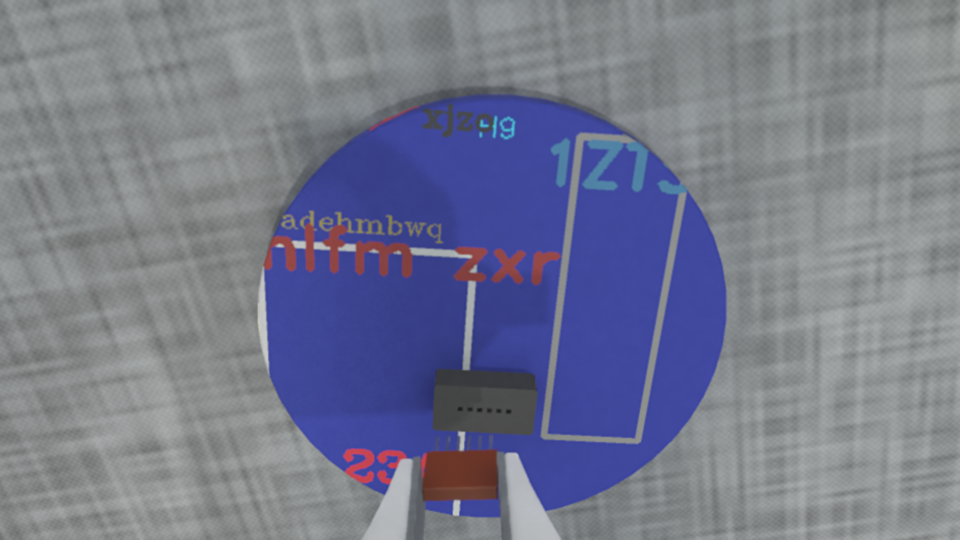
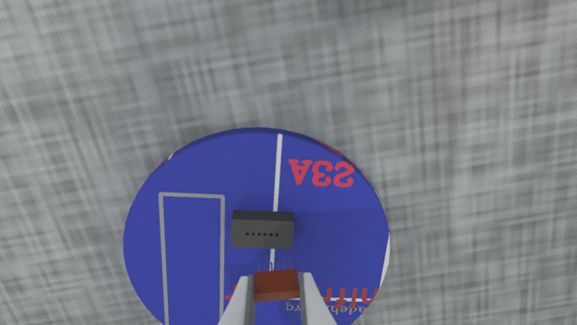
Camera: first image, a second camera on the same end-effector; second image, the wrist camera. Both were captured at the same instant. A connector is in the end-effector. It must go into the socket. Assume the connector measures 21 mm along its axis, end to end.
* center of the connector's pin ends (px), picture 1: (464, 437)
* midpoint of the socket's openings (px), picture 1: (484, 410)
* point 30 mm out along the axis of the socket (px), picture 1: (486, 486)
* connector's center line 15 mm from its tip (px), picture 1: (461, 477)
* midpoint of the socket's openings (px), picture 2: (262, 234)
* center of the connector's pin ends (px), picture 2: (274, 262)
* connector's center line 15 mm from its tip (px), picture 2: (276, 286)
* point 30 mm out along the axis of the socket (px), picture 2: (260, 278)
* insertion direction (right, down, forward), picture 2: [-0.04, -0.39, 0.92]
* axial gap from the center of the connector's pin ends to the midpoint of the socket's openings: 16 mm
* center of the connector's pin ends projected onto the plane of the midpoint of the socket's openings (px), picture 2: (274, 240)
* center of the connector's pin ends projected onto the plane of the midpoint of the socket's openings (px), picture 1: (464, 400)

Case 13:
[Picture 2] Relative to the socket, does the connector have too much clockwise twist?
No.

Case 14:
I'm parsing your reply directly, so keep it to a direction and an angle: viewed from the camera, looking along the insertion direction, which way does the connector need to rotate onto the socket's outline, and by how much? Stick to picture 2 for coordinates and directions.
clockwise 6.8°

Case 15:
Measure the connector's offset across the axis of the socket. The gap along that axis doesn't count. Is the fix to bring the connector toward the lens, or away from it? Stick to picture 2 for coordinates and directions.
Toward the lens, 3 mm.

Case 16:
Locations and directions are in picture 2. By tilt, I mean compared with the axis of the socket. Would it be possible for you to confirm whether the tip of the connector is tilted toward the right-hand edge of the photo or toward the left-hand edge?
It is tilted toward the left-hand edge.

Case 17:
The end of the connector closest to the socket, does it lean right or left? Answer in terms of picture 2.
It leans left.
